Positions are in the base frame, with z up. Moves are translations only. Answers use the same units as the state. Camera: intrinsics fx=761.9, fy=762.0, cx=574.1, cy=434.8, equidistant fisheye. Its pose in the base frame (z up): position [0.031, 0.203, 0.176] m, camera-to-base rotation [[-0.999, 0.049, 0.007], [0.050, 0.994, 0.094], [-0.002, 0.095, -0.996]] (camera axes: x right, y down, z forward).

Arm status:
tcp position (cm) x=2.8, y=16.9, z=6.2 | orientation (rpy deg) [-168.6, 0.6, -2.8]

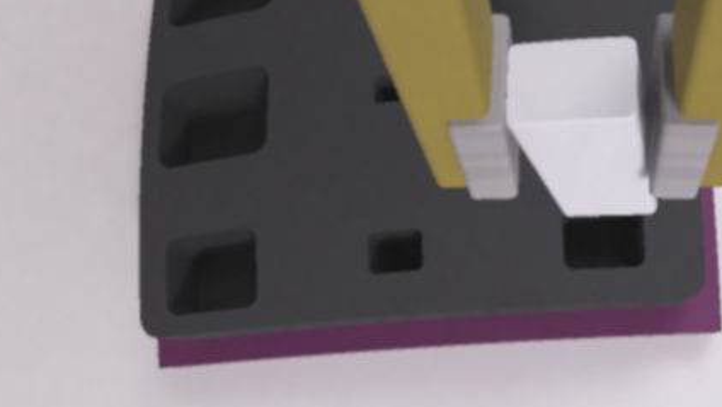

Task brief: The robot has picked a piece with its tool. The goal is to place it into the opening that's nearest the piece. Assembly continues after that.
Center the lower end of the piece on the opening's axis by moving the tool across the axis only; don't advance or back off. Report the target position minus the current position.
x=0.0, y=0.3, z=0.0
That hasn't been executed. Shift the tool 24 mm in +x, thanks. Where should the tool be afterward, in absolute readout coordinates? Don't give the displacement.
x=5.2, y=16.9, z=6.2
